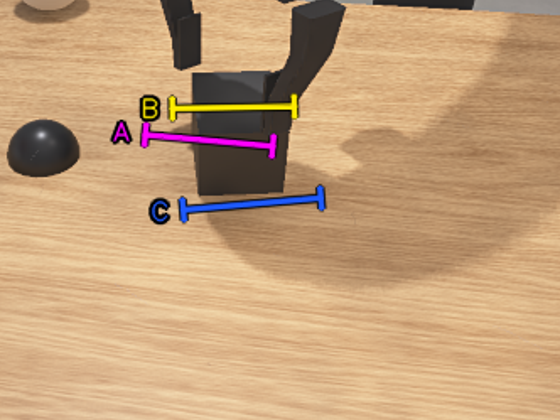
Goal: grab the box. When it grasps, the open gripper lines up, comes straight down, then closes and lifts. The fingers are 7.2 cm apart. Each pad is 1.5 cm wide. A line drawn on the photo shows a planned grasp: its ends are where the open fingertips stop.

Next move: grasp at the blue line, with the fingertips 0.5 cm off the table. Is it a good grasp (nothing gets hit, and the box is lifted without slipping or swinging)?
No
